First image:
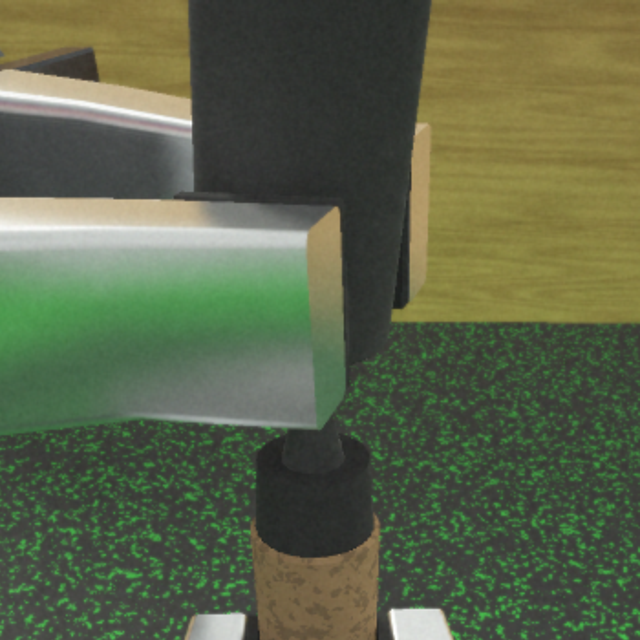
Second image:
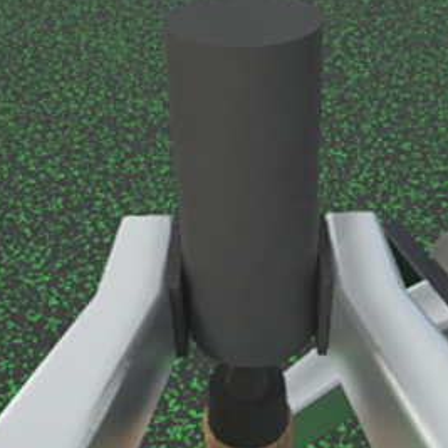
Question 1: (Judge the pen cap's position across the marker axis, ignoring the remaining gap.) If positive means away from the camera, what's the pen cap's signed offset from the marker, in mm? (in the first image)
-0.6 mm
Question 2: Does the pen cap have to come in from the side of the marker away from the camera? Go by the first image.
No
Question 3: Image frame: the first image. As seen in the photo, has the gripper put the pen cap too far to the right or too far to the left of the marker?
It has put it too far to the left.
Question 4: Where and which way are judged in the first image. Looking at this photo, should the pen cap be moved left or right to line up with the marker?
It should be moved right.
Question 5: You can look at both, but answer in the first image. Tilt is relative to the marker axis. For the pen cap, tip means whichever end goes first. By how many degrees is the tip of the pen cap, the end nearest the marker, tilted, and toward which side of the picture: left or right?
5° to the left
